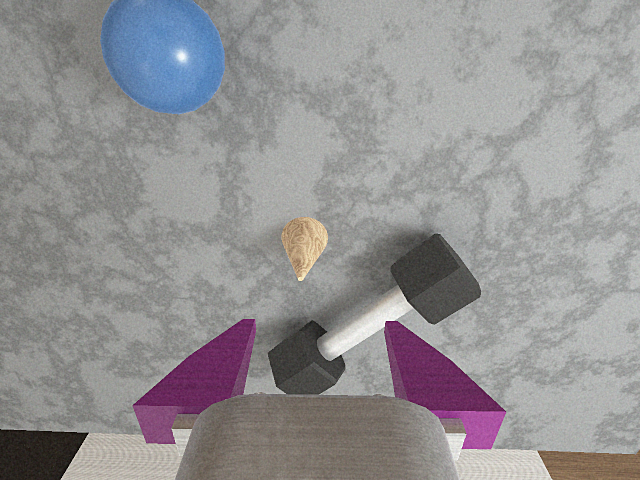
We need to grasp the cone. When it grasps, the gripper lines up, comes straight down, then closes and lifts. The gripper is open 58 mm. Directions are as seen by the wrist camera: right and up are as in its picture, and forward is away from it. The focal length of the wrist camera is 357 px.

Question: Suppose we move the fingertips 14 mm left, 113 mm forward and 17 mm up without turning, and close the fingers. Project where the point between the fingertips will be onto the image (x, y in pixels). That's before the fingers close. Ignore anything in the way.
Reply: (301, 268)

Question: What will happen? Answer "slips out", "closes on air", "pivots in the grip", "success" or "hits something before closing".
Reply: success
